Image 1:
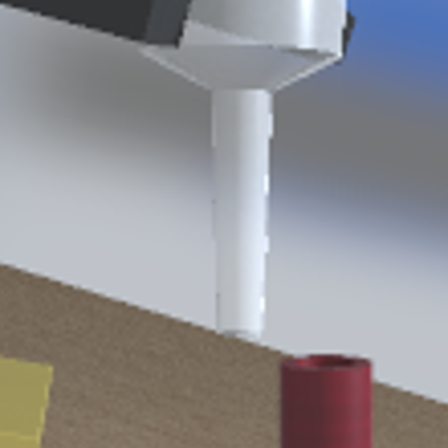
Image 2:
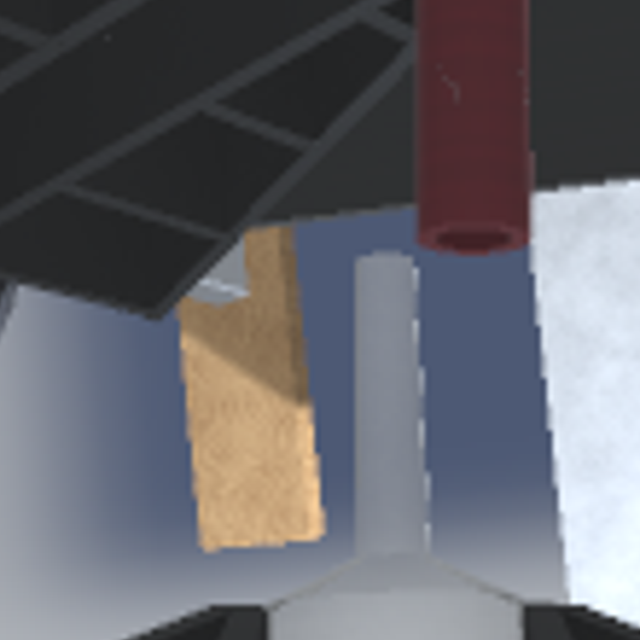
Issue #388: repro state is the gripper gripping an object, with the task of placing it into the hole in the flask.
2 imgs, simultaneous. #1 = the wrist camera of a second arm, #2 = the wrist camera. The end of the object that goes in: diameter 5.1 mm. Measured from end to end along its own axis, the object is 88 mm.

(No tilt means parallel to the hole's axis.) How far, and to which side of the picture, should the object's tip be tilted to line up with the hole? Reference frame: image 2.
2° to the right
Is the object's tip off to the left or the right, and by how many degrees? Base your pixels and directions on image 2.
The left, 2°
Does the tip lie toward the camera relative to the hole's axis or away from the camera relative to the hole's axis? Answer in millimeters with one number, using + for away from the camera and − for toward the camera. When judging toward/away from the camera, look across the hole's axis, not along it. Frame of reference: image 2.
-4.8
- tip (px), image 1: (239, 333)
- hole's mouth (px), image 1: (325, 362)
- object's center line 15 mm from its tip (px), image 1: (241, 160)
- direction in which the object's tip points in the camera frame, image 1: [-0.02, 0.98, 0.21]
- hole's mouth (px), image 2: (473, 239)
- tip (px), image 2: (385, 261)
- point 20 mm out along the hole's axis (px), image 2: (474, 512)
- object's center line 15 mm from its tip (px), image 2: (390, 473)
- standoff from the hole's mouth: 3.0 mm
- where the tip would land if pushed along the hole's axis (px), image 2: (385, 220)
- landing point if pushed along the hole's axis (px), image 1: (240, 366)
